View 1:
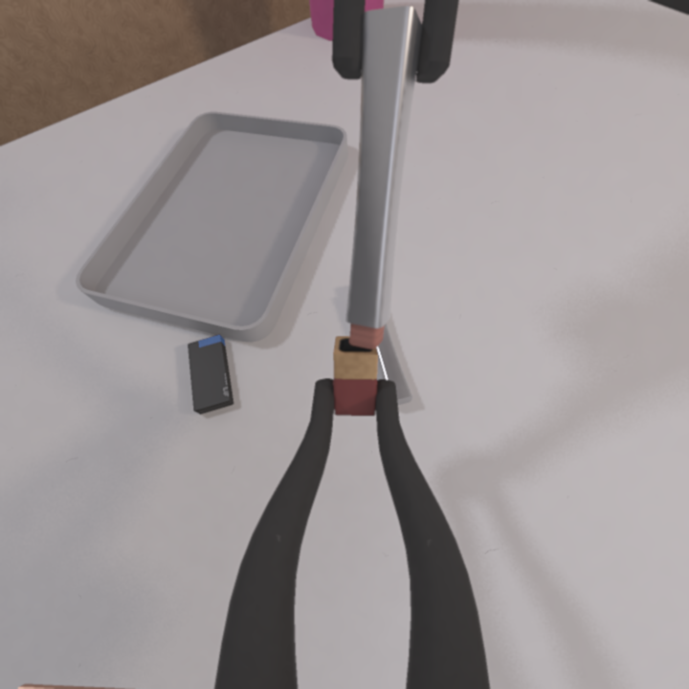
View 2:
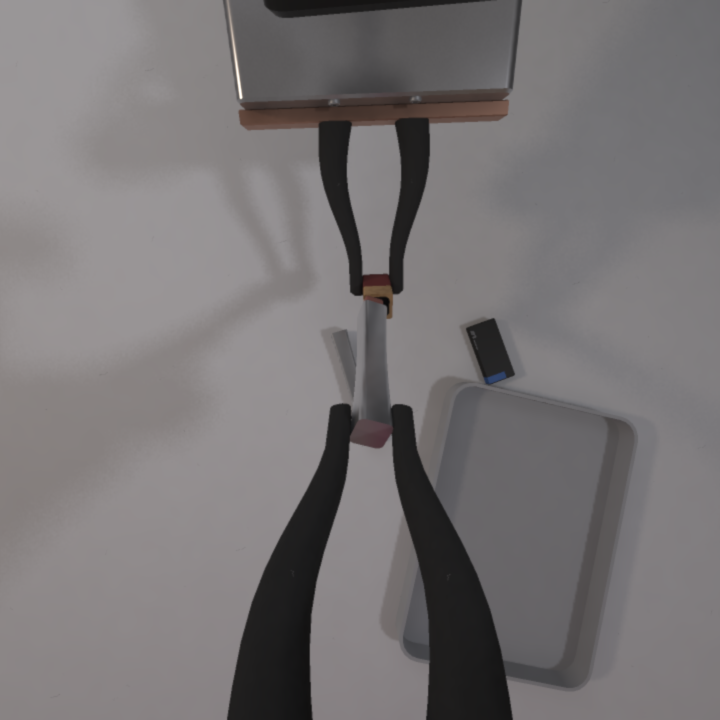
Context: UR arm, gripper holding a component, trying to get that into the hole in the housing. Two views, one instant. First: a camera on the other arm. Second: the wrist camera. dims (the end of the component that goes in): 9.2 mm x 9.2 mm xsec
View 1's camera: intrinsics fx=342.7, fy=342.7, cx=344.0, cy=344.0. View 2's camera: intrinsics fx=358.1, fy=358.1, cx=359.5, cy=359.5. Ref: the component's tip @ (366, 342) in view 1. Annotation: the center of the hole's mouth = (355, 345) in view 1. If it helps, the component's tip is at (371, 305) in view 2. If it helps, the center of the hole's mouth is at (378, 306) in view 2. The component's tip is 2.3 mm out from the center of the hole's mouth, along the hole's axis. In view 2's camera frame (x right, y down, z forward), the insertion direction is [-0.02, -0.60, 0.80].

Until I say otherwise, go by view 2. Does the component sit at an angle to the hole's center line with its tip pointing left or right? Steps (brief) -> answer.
Tip at (371, 305)
50 mm back along its center line: (371, 371)
If it were straight, that would be at (378, 368)
The difference has a component of 7.5 px left
At about 2.62 px/mm, that's 7.5 / 2.62 = 2.9 mm
Its tail end leans asin(2.9 / 50) = 3° that way, so its tip points right
=> right
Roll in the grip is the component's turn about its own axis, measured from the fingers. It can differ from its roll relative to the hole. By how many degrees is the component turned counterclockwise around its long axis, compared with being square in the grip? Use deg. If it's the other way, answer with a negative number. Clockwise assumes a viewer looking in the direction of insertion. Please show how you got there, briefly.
Across its tip, its midline runs from (363, 302) to (380, 307)
Square in the fingers, that would run from (363, 305) to (380, 305)
So it's rolled about 20° clockwise
=> -20
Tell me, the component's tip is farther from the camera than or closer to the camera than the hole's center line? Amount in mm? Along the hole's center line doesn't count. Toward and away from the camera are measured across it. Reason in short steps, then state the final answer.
View 2: tip at (371, 305), hole at (378, 306)
View 1: tip at (366, 342), hole at (355, 345)
Let g be the gap along the axis, d the offset away from view 2's camera, and s the offset to the right in view 2
s ≈ -3.1 mm
In view 2 it looks -1.4 mm out along the axis: 0.48 g + 0.87 d + 0.02 s = -1.4
In view 1 it looks 1.0 mm out along the axis: 0.9 g + 0.43 d - 0.04 s = 1.0
Solving: g = 2.3 mm, d = -2.8 mm
=> 2.8 mm closer
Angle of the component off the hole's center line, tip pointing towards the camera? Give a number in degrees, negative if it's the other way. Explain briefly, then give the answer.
Tip at (371, 305)
50 mm back along its center line: (371, 371)
If it were straight, that would be at (378, 368)
The difference has a component of 3.0 px farther from the camera
At about 2.04 px/mm, that's 3.0 / 2.04 = 1.5 mm
Its tail end leans asin(1.5 / 50) = 2° that way, so its tip points closer to the camera
=> 2
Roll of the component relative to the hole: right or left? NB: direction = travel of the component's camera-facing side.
right
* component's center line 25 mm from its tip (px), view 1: (372, 264)
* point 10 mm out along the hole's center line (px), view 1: (356, 317)
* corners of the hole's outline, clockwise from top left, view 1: (340, 338), (370, 338), (372, 352), (339, 351)
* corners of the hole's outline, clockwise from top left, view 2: (367, 297), (389, 297), (388, 315), (368, 316)
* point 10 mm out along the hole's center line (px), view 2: (379, 317)
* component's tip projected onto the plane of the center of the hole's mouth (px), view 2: (371, 302)
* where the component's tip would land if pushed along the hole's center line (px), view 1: (366, 348)
